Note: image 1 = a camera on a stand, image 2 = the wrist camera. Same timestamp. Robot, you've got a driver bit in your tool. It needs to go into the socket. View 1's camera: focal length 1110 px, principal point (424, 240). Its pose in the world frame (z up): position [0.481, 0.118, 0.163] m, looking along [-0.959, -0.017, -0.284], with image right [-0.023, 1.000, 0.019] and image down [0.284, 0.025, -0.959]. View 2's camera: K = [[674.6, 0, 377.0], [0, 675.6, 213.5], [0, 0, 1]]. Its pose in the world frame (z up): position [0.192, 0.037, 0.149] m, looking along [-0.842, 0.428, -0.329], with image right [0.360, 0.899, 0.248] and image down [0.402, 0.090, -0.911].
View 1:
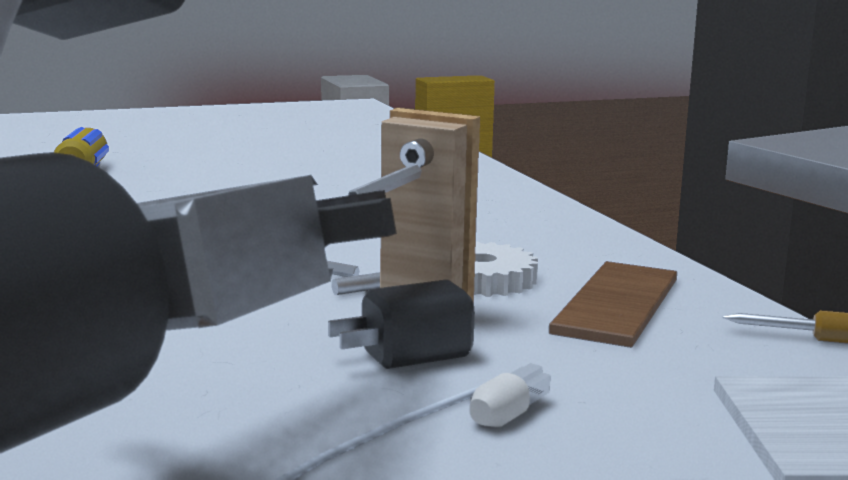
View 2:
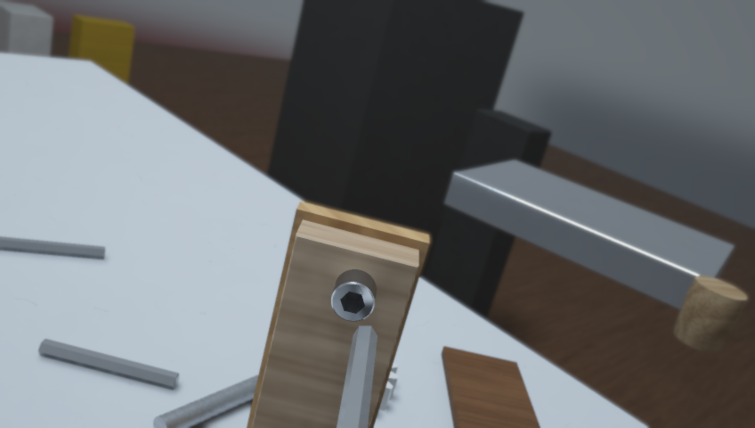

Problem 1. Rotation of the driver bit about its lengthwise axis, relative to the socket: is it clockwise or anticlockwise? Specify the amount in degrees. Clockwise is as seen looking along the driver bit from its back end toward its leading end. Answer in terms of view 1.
anticlockwise, 15 deg

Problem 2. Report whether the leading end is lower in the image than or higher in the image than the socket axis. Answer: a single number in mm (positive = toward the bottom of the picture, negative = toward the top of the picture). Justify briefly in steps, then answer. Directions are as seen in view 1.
Leading end at (415, 171), socket at (412, 155)
Gap along the axis ≈ 6.5 mm
Pushed straight in, it lands at (423, 168)
Its miss has a component of 15.4 px toward the bottom of the picture
Scale that way ≈ 2.57 px/mm
Offset = 15.4 / 2.57 = 6.0 mm
Answer: 6.0

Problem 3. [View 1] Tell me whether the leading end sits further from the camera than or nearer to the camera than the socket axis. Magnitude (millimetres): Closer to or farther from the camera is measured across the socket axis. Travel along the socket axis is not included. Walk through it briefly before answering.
View 1: leading end at (415, 171), socket at (412, 155)
View 2: leading end at (365, 334), socket at (352, 302)
Let g be the gap along the axis, d the offset away from view 1's camera, and s the offset downward in view 1
s ≈ 6.0 mm
In view 1 it looks 1.0 mm out along the axis: 0.49 g + 0.87 d - 0.01 s = 1.0
In view 2 it looks 4.6 mm across the axis (right is positive): -0.92 d + 0.39 s = 4.6
Solving: g = 6.5 mm, d = -2.5 mm
Answer: nearer, 2.5 mm
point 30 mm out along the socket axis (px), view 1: (375, 170)
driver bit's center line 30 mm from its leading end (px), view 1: (378, 187)
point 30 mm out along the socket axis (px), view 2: (339, 367)
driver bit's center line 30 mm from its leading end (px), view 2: (354, 408)
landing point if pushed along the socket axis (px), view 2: (367, 322)
